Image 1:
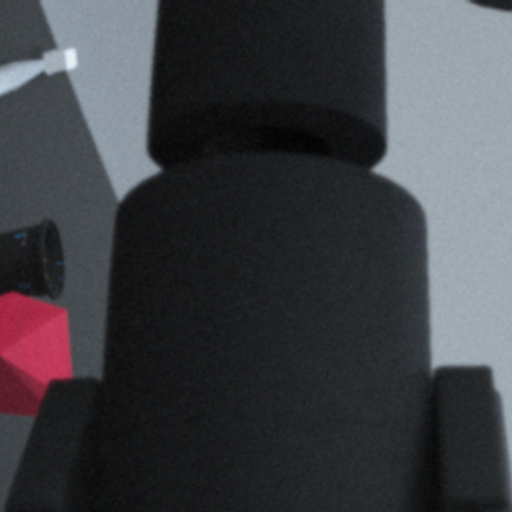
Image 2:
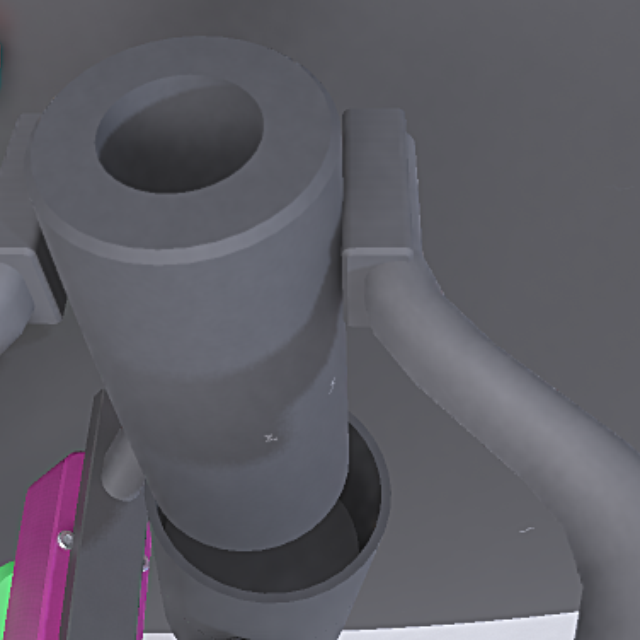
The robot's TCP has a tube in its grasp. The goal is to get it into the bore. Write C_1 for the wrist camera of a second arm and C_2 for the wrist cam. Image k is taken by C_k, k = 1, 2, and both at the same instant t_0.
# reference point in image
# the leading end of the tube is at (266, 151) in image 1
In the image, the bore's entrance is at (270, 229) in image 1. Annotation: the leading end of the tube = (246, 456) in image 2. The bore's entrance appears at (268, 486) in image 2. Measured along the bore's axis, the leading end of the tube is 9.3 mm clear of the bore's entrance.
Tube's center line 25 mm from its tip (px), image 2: (227, 369)
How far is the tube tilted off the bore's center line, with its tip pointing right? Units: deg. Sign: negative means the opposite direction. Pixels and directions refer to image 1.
1
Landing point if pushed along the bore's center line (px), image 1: (263, 216)
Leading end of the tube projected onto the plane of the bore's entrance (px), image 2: (245, 482)
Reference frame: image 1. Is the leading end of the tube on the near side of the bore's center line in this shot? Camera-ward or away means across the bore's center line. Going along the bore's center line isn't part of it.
Yes
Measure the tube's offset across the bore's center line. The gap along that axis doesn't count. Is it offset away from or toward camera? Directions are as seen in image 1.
Toward
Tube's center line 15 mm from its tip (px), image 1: (269, 48)
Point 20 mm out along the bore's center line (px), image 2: (275, 427)
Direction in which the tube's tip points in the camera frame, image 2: [-0.01, 0.69, 0.73]
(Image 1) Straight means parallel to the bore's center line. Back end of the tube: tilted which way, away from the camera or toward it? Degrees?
Toward the camera, 8°
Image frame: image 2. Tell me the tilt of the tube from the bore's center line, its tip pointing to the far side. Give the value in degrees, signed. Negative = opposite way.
0
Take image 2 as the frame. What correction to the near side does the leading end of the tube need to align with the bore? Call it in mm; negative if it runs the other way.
0
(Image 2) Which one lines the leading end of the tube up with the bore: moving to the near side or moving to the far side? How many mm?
0 mm
